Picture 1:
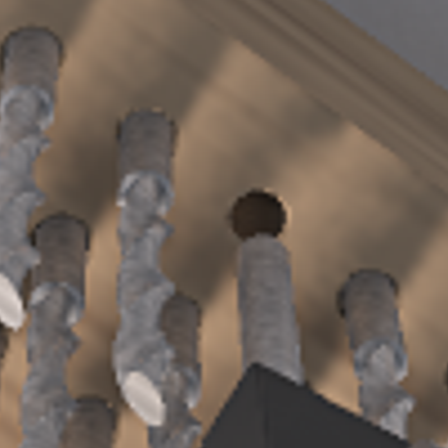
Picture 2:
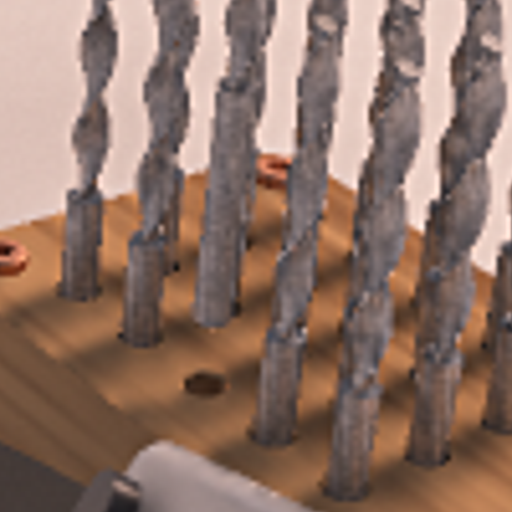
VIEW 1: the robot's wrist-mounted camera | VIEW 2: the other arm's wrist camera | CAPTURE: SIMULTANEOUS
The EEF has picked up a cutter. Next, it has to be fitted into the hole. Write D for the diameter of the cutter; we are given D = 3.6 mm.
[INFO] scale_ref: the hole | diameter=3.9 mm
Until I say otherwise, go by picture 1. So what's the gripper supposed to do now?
It's lined up and straight, so slide it straight in.
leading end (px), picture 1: (262, 258)
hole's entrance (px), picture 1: (258, 219)
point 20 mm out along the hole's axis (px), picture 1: (269, 345)
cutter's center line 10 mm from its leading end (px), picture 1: (267, 322)
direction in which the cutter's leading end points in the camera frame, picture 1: [0.01, -0.22, 0.97]
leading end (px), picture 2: (211, 320)
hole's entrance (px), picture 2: (204, 382)
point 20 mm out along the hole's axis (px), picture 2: (226, 187)
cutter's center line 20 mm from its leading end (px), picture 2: (234, 119)
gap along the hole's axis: 0.007 m
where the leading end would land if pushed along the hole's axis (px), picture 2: (204, 382)
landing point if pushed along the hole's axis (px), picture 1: (258, 219)

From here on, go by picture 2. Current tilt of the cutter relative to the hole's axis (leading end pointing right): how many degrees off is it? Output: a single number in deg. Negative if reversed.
0
